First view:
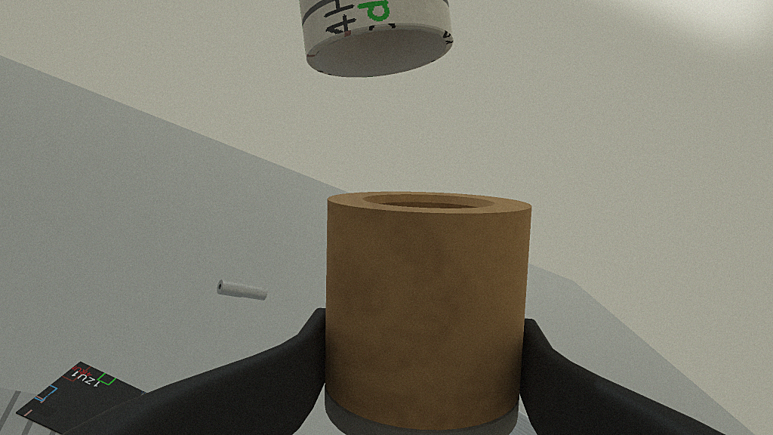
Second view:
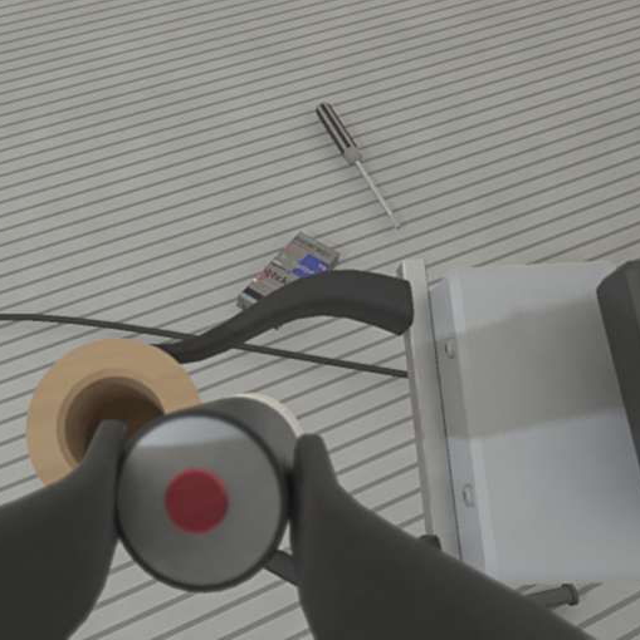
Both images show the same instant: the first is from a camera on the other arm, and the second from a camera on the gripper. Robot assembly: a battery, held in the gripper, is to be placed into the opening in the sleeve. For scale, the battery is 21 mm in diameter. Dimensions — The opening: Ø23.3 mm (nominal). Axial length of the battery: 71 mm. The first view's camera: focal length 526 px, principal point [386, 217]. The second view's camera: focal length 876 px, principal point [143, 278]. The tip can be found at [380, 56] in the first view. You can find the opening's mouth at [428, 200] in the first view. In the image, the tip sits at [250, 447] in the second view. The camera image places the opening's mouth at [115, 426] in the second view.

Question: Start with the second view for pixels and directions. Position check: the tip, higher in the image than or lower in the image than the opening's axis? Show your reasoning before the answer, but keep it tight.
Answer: Tip at [250, 447], opening at [115, 426]
Gap along the axis ≈ 23.2 mm
Pushed straight in, it lands at [245, 456]
Its miss has a component of 31.2 px toward the bottom of the picture
Scale that way ≈ 4.58 px/mm
Offset = 31.2 / 4.58 = 6.8 mm
Answer: Lower
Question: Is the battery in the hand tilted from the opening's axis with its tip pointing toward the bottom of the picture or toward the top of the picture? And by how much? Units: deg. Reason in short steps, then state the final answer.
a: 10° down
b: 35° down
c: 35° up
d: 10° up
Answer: Tip at [250, 447]
50 mm back along its center line: [218, 479]
If it were straight, that would be at [268, 416]
The difference has a component of 61.9 px toward the bottom of the picture
At about 7.35 px/mm, that's 61.9 / 7.35 = 8.4 mm
Its tail end leans asin(8.4 / 50) = 10° that way, so its tip points toward the top of the picture
Answer: d
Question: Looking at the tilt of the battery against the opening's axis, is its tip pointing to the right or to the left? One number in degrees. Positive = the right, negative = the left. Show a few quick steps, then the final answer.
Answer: Tip at [250, 447]
50 mm back along its center line: [218, 479]
If it were straight, that would be at [268, 416]
The difference has a component of 51.3 px to the left
At about 7.29 px/mm, that's 51.3 / 7.29 = 7.0 mm
Its tail end leans asin(7.0 / 50) = 8° that way, so its tip points to the right
Answer: 8
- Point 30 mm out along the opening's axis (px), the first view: [434, 45]
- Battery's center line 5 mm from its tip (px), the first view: [376, 21]
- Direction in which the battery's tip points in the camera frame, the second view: [0.21, 0.10, 0.97]
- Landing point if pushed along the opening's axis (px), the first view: [376, 217]
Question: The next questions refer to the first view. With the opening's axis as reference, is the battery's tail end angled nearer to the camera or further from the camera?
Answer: Further
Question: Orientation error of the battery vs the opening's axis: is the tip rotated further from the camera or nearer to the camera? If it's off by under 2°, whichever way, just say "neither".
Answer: Nearer
